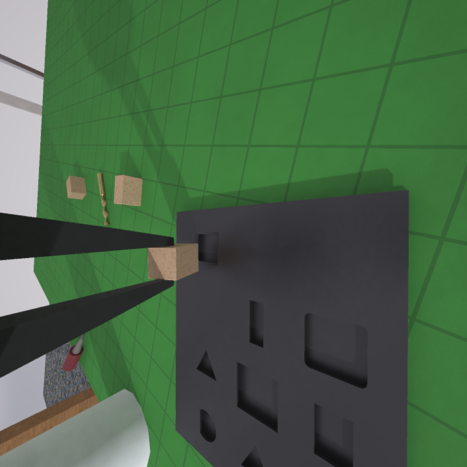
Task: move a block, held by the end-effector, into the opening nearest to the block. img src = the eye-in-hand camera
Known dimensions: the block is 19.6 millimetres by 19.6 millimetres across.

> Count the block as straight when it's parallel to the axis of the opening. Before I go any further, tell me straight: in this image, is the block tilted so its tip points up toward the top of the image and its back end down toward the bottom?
Yes

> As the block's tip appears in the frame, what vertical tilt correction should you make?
Tip tilted down

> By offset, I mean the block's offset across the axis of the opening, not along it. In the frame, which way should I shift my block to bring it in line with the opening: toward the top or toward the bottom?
top

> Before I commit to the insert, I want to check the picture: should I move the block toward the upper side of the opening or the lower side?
Move it toward the upper side in the picture.

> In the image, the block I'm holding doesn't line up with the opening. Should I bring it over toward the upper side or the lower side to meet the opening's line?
upper

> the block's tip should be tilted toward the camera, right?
yes

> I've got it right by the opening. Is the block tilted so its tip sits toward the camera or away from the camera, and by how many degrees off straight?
Tip away from the camera, 21°

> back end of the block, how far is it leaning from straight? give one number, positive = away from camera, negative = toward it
-21°

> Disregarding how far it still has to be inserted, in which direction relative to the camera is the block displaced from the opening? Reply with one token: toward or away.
away

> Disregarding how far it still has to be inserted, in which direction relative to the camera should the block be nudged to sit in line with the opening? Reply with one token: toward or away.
toward

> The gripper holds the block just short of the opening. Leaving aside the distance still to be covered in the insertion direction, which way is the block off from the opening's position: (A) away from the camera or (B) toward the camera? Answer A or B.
A
